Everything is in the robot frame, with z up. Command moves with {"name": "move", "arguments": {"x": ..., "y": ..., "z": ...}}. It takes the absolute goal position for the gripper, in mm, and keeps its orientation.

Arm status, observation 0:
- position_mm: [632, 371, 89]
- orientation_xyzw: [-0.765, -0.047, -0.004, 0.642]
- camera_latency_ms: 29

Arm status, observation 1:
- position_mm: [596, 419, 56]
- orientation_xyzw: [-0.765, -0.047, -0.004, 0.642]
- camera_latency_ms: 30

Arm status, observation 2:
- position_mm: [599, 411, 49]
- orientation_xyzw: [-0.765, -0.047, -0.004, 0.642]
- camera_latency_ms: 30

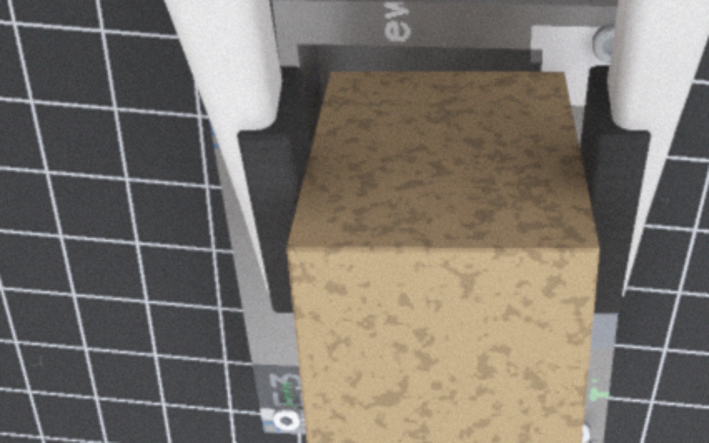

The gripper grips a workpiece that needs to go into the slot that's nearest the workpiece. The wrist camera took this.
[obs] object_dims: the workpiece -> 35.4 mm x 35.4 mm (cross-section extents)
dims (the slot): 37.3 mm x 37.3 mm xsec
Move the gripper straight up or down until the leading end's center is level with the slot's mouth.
{"name": "move", "arguments": {"x": 599, "y": 411, "z": 46}}
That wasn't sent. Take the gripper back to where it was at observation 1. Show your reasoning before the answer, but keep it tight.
Now at [599, 411, 49]
Move by [-3, 8, 7]
x: 599 - 3 = 596
y: 411 + 8 = 419
z: 49 + 7 = 56
Final answer: {"name": "move", "arguments": {"x": 596, "y": 419, "z": 56}}
